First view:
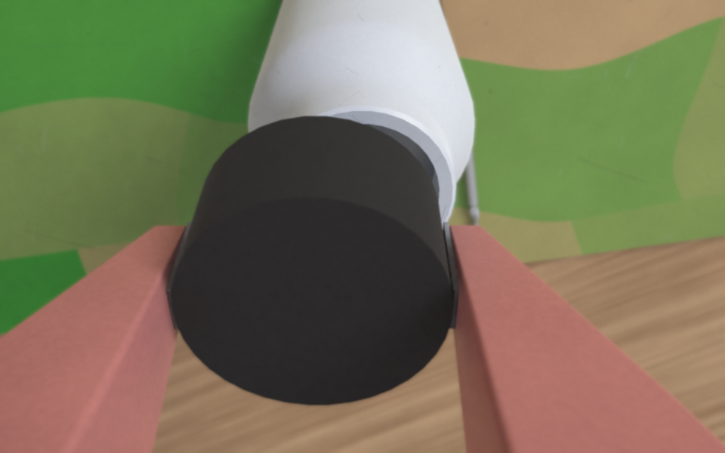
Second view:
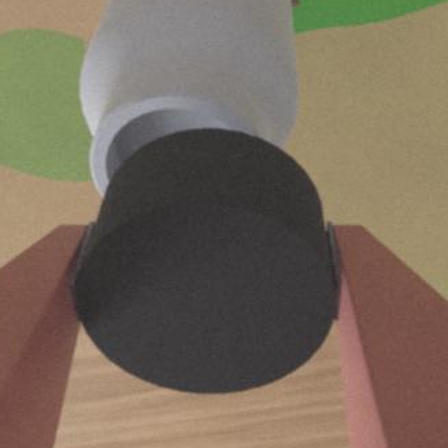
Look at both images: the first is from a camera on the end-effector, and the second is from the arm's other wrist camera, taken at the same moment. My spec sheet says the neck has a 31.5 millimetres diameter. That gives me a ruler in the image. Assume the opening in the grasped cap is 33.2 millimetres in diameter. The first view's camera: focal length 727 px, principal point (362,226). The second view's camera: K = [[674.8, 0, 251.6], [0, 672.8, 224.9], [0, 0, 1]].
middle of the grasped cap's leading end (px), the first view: (320,221)
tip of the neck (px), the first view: (361,195)
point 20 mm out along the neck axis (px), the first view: (362,264)
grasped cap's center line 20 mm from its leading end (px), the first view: (312,312)
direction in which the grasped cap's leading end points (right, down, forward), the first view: [0.00, -0.59, 0.81]
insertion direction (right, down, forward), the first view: [0.00, -0.53, 0.85]
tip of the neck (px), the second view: (179,172)
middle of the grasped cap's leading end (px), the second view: (213,224)
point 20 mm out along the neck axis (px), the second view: (168,249)
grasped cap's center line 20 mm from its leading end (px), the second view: (206,309)
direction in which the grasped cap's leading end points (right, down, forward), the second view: [0.00, -0.59, 0.81]
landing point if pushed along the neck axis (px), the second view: (216,182)
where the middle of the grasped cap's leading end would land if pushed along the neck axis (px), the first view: (323,184)
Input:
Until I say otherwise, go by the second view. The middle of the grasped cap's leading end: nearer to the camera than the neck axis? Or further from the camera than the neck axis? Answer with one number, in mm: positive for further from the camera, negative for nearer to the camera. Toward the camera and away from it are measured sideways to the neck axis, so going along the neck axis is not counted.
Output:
1.2
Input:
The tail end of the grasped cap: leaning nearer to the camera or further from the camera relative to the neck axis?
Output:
nearer
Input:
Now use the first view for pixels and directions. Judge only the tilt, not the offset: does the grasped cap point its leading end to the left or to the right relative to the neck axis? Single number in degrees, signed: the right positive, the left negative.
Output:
0
